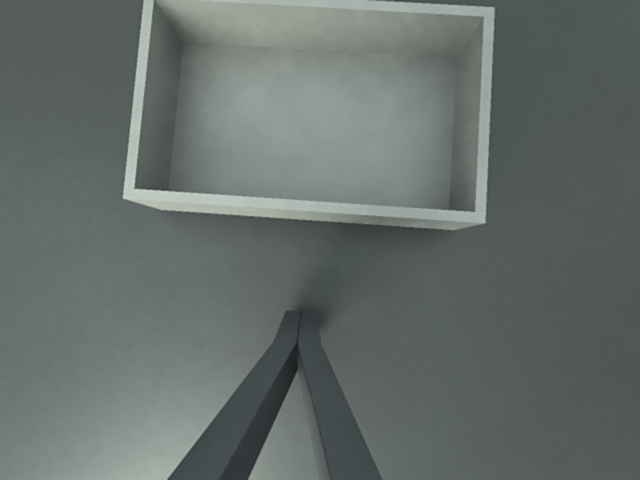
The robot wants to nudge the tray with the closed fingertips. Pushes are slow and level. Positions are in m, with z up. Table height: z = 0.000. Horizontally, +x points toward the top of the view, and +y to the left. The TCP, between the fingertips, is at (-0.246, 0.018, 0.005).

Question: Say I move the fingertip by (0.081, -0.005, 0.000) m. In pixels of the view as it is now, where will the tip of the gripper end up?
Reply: (313, 147)

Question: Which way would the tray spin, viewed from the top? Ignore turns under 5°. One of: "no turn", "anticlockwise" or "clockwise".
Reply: no turn

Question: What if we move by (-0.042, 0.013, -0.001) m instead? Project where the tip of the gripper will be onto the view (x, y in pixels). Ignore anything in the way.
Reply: (273, 418)

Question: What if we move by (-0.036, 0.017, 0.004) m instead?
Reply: (260, 410)
